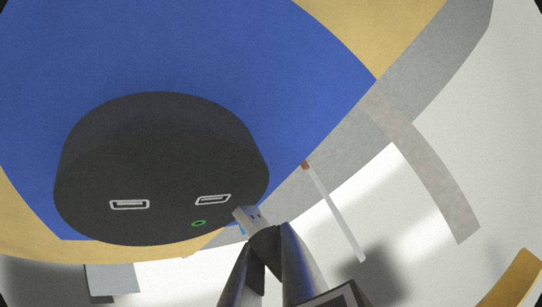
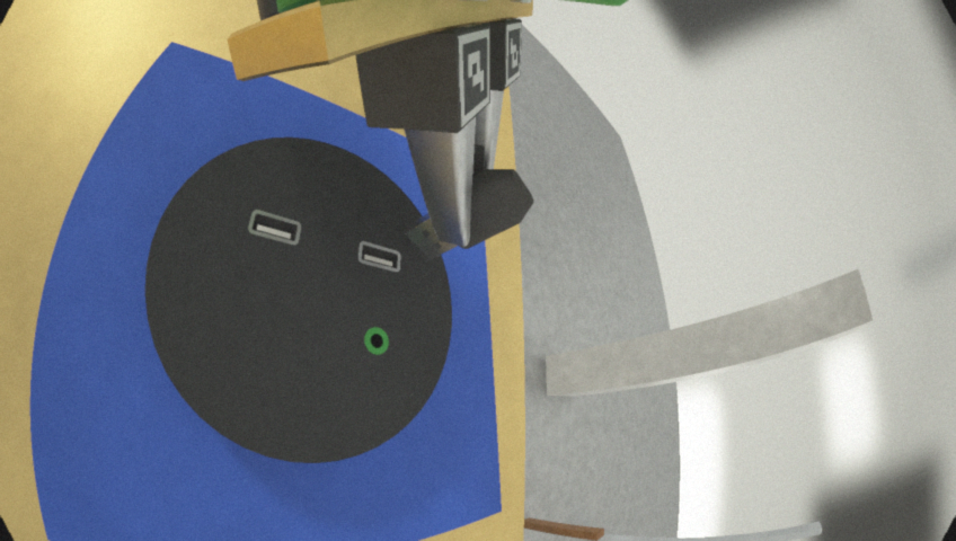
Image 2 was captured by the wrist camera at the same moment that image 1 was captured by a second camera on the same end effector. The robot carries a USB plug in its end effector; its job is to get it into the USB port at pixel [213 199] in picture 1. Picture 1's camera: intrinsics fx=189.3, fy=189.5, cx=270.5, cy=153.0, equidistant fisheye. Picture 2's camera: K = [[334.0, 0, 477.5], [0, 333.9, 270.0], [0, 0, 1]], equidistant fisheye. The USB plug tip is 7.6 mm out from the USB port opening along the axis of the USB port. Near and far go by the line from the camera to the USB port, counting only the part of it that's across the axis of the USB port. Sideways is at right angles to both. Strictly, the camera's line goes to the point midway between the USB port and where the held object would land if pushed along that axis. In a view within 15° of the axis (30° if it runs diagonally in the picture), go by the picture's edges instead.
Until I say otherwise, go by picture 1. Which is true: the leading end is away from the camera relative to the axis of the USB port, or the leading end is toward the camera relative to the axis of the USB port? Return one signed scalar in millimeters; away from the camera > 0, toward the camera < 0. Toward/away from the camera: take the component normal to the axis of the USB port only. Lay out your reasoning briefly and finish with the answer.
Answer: Picture 1: leading end at [243, 208], USB port at [213, 199]
Picture 2: leading end at [419, 243], USB port at [380, 256]
Let g be the gap along the axis, d the offset away from picture 1's camera, and s the offset to the right in picture 1
s ≈ 10.0 mm
In picture 1 it looks 7.0 mm out along the axis: 0.91 g + 0.41 d - 0.03 s = 7.0
In picture 2 it looks 3.0 mm across the axis (down is positive): 0.97 d + 0.22 s = 3.0
Solving: g = 7.7 mm, d = 0.8 mm
Final answer: +0.8

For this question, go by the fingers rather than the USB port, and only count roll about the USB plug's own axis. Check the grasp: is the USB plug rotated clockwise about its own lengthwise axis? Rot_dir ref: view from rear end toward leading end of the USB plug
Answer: no

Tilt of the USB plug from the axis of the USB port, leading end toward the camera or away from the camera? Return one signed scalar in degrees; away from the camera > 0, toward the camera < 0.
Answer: +1

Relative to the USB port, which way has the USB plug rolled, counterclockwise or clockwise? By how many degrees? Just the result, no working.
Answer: clockwise, 25 degrees

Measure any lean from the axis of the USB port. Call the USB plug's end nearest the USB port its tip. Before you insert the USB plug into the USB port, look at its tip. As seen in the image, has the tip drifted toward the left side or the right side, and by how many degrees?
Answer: The left side, 14 degrees

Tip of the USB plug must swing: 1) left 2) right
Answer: 2
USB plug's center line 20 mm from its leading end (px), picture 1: [275, 249]
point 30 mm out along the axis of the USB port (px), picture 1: [240, 272]
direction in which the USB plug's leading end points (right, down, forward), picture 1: [-0.62, -0.65, 0.43]
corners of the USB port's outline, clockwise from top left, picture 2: [362, 244], [397, 254], [397, 269], [361, 259]
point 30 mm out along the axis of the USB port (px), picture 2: [442, 216]
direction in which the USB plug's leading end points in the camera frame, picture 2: [-0.82, 0.37, 0.45]
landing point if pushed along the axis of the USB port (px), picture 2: [405, 251]
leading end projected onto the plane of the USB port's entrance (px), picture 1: [236, 192]

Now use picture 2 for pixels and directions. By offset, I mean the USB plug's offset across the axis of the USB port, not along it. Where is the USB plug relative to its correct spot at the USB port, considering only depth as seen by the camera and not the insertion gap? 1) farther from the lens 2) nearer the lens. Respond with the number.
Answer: 1

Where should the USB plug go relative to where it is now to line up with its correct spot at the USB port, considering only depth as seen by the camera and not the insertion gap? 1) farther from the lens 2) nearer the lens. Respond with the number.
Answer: 2

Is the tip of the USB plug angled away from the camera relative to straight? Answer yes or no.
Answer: no

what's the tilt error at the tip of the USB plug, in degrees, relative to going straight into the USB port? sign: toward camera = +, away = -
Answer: +14°
